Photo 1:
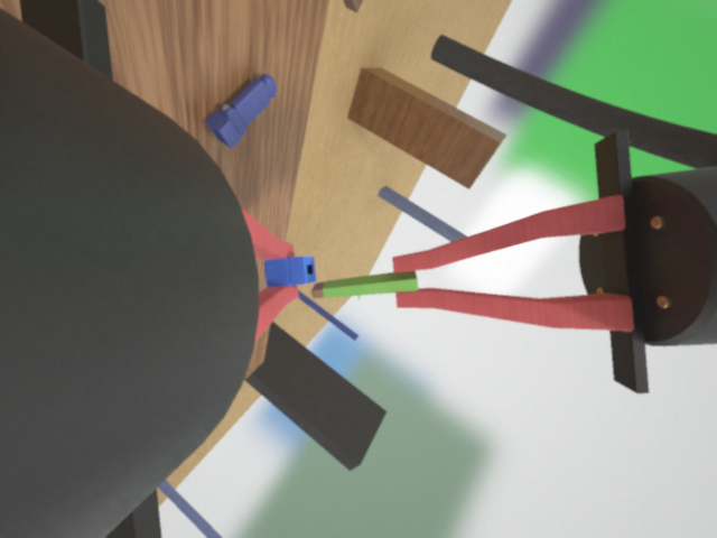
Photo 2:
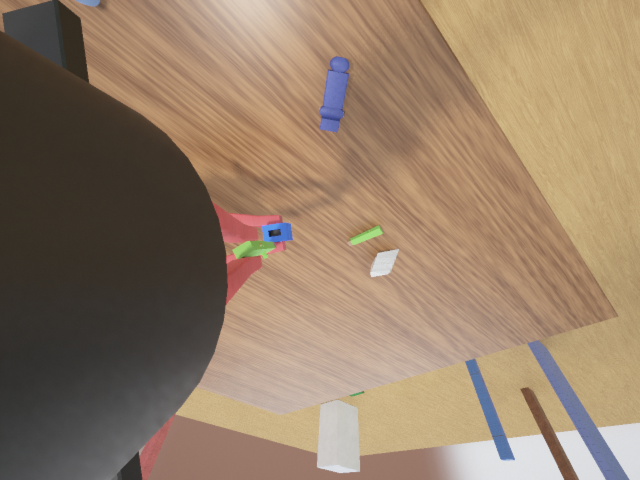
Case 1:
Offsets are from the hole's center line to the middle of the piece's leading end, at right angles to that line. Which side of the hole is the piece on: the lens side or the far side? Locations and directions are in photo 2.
the far side
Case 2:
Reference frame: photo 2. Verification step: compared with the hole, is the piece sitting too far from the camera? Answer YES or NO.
YES
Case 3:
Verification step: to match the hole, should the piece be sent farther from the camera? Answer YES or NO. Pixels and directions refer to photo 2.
NO
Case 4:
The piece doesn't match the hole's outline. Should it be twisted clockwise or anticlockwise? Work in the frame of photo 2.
clockwise
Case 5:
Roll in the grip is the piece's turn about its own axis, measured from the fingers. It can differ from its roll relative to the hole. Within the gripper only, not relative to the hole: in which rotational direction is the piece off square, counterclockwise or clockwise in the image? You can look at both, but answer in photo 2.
Counterclockwise
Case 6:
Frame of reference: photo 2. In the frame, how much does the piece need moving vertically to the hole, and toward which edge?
13 mm, toward the top edge
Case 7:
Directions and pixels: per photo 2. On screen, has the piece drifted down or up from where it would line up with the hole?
Down
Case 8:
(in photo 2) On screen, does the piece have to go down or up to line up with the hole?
Up
